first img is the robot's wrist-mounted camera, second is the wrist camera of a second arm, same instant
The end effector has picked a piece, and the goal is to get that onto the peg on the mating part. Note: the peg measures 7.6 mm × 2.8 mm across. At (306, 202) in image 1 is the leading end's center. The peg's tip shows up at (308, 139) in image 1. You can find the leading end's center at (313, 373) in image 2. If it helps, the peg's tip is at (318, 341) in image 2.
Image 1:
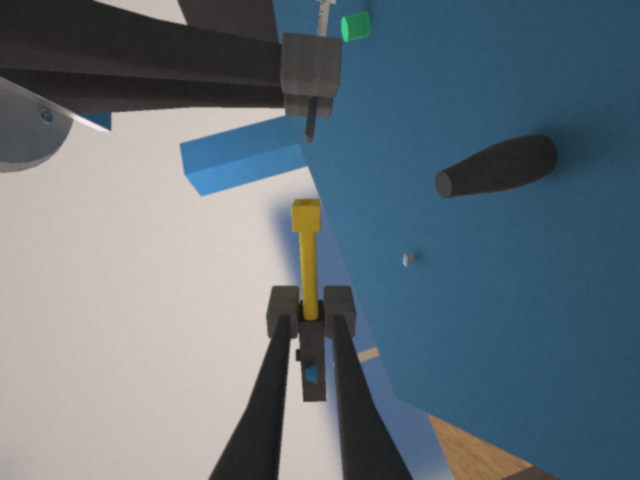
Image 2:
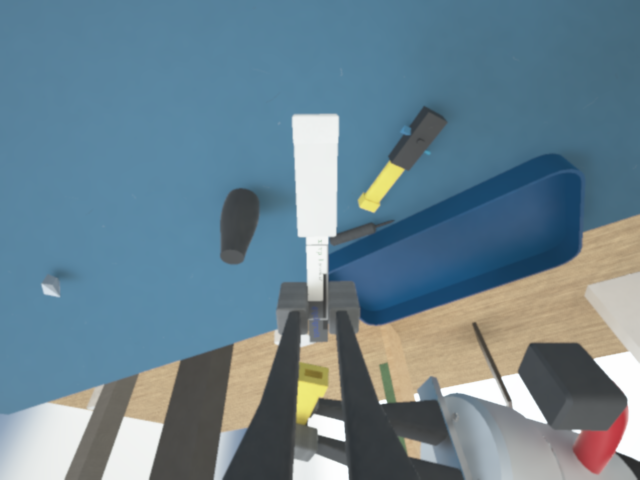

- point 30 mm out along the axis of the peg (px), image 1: (298, 229)
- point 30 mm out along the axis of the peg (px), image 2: (319, 392)
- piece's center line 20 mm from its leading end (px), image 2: (303, 397)
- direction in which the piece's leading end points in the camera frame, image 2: [0.26, -0.81, -0.52]
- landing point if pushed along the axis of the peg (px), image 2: (312, 338)
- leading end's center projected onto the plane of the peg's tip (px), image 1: (313, 142)
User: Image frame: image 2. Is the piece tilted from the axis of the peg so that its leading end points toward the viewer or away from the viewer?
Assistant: toward
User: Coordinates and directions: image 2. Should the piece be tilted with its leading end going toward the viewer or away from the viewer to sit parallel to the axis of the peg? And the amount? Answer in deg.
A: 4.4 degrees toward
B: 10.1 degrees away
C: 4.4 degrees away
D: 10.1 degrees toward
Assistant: B
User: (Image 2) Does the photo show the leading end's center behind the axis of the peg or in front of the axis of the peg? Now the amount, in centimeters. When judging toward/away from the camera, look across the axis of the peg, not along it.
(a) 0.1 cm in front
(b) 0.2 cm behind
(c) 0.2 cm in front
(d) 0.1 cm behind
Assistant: b
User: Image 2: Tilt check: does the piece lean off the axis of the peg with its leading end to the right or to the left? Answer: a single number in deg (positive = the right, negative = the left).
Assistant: 15.0
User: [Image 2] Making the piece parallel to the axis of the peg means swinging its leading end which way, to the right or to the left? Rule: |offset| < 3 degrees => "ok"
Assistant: left
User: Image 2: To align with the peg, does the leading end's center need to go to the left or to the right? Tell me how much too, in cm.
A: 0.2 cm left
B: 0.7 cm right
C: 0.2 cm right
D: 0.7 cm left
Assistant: C
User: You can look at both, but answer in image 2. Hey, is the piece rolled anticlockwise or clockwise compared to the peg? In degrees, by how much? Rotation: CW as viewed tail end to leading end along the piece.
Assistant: 2.6 degrees anticlockwise
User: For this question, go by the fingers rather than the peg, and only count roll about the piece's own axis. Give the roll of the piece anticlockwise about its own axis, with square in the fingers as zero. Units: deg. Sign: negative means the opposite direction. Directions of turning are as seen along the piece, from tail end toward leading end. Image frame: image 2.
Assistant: 0.6
